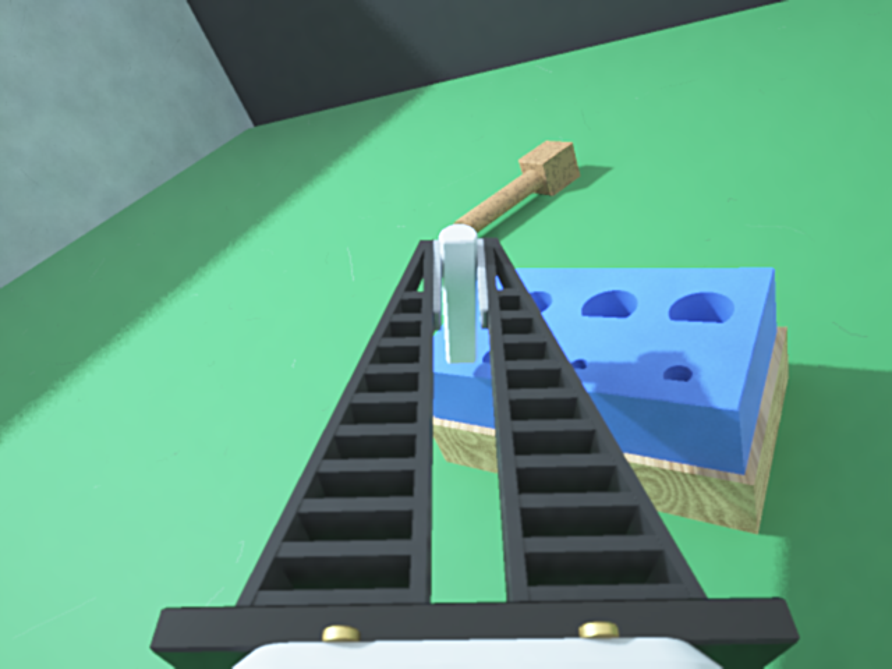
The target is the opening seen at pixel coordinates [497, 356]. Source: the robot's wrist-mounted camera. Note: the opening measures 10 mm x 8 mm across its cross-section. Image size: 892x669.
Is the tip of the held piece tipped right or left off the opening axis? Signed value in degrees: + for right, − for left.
-15

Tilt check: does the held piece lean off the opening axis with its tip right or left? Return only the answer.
left

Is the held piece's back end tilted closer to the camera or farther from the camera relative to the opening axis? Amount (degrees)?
closer, 14 degrees

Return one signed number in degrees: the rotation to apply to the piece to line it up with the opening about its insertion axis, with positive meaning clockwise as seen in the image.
29

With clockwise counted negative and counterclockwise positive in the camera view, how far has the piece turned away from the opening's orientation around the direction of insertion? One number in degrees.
+29°
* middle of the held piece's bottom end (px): (461, 358)
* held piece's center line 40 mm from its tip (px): (458, 252)
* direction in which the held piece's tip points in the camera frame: [0.04, 0.68, 0.73]
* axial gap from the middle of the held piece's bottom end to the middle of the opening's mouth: 5 mm
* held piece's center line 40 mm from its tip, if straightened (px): (412, 244)
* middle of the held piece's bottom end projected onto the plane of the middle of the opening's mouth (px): (467, 371)
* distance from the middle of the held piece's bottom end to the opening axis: 10 mm
